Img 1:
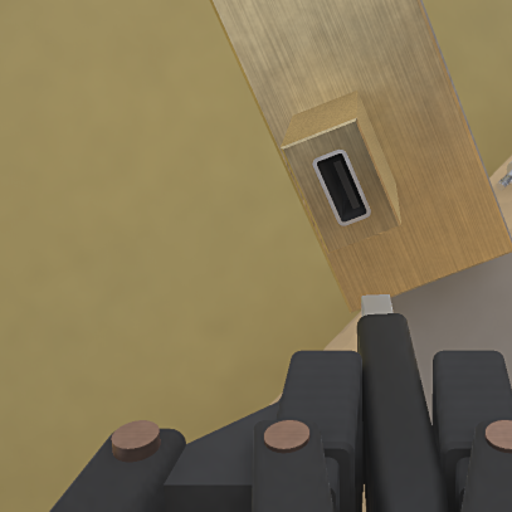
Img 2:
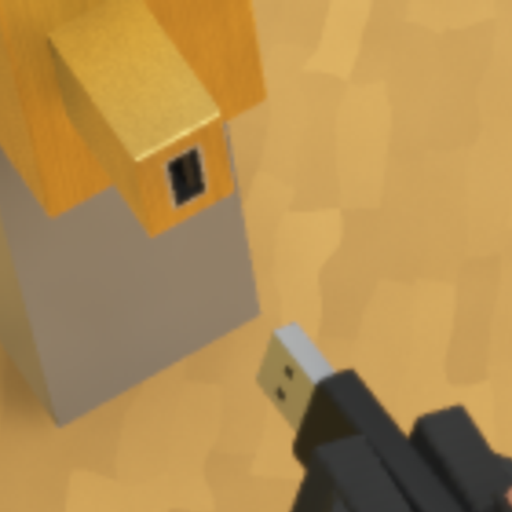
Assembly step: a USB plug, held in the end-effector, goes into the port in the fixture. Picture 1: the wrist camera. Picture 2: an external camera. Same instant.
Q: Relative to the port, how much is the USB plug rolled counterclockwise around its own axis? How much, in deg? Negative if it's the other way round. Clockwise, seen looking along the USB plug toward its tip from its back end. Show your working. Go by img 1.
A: Across its tip, its midline runs from [361, 329] to [390, 328]
Matched to the port, that would run from [362, 334] to [389, 323]
So it's rolled about 21° clockwise
Final answer: -21
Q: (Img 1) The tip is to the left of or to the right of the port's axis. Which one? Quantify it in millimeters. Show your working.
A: Tip at [375, 328], port at [342, 188]
Gap along the axis ≈ 23.3 mm
Pushed straight in, it lands at [373, 267]
Its miss has a component of 32.6 px right
Scale that way ≈ 5.43 px/mm
Offset = 32.6 / 5.43 = 6.0 mm
Final answer: right, 6.0 mm
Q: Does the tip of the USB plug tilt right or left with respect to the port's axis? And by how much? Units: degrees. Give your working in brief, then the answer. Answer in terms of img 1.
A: Tip at [375, 328]
30 mm back along its center line: [394, 452]
If it were straight, that would be at [380, 452]
The difference has a component of 14.5 px right
At about 8.31 px/mm, that's 14.5 / 8.31 = 1.7 mm
Its back end leans asin(1.7 / 30) = 3° that way, so its tip points left
Final answer: left, 3°
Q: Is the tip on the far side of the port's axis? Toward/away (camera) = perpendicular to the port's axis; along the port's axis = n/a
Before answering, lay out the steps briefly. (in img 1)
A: Img 1: tip at [375, 328], port at [342, 188]
Img 2: tip at [275, 350], port at [186, 177]
Let g be the gap along the axis, d the offset away from img 1's camera, and s the offset to the right in img 1
s ≈ 6.0 mm
In img 1 it looks 21.7 mm out along the axis: 0.32 g + 0.95 d - 0.06 s = 21.7
In img 2 it looks 28.2 mm out along the axis: 0.87 g + 0.4 d + 0.28 s = 28.2
Solving: g = 23.4 mm, d = 15.3 mm
Final answer: yes
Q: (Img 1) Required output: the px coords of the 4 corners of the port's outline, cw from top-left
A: [315, 162], [341, 152], [367, 213], [342, 223]
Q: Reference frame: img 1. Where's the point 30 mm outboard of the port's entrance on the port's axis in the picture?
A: [336, 254]
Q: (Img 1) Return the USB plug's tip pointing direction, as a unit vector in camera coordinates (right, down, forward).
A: [-0.10, -0.25, 0.96]
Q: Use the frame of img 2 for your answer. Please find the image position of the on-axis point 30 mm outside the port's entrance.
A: [292, 327]
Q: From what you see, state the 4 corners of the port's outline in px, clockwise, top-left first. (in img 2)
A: [167, 162], [196, 146], [205, 191], [176, 207]
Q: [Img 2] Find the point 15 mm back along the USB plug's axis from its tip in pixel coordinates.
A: [332, 423]
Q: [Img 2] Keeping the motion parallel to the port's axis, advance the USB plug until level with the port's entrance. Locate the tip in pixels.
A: [195, 236]
